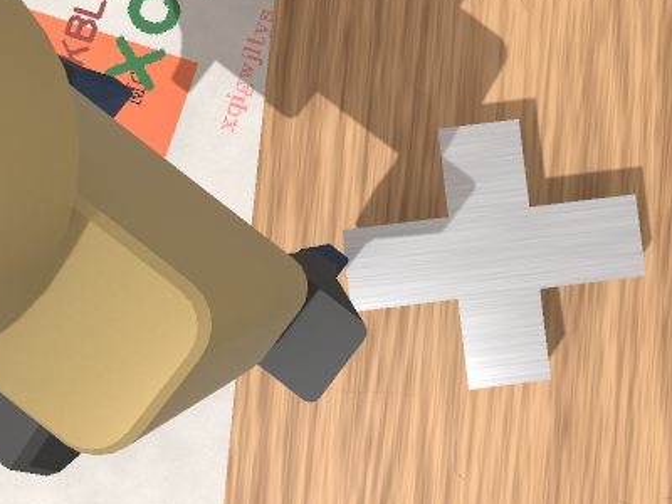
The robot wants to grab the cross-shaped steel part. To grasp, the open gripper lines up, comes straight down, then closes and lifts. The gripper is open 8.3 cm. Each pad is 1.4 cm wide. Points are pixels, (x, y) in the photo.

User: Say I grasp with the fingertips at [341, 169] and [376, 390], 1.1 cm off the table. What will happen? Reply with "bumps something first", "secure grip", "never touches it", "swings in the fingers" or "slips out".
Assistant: swings in the fingers
